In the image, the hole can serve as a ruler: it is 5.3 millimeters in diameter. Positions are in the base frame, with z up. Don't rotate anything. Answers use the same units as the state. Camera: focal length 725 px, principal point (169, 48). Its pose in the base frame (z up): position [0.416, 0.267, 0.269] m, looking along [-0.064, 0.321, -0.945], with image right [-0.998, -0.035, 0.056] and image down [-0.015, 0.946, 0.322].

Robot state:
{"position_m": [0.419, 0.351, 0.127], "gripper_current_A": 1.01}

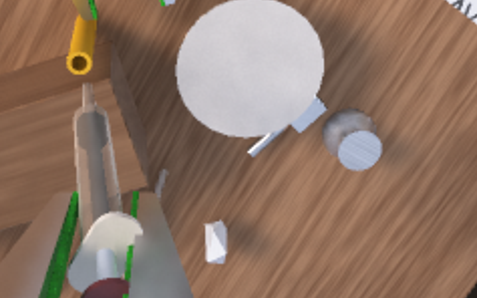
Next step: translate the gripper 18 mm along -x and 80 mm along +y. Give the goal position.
[0.401, 0.431, 0.127]

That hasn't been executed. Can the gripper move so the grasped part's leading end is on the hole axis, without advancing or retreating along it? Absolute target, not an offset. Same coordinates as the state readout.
[0.423, 0.351, 0.127]
